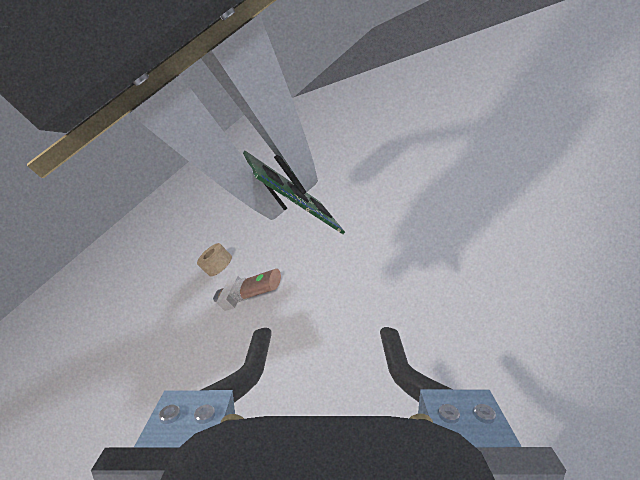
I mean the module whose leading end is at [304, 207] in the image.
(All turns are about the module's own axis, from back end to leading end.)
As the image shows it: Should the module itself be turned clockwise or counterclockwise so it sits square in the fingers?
Clockwise
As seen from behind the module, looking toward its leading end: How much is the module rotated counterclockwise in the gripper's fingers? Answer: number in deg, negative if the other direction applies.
-18
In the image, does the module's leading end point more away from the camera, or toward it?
Toward
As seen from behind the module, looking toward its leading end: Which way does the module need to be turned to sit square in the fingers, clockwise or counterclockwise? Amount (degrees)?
Counterclockwise, 18°
